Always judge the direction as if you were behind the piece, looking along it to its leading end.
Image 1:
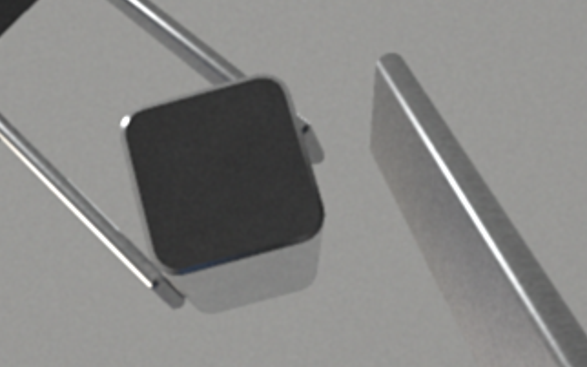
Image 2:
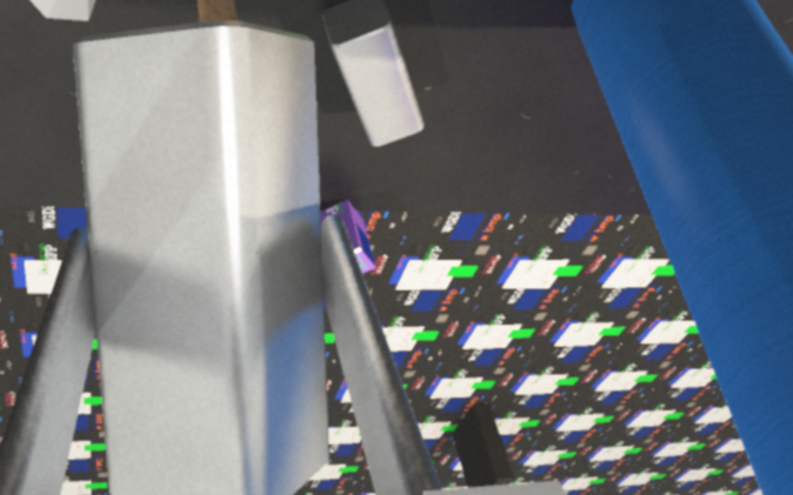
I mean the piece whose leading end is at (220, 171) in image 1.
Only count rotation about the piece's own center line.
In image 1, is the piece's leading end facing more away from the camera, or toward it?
Toward
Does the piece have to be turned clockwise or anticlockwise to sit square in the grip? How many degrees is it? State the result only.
31° clockwise
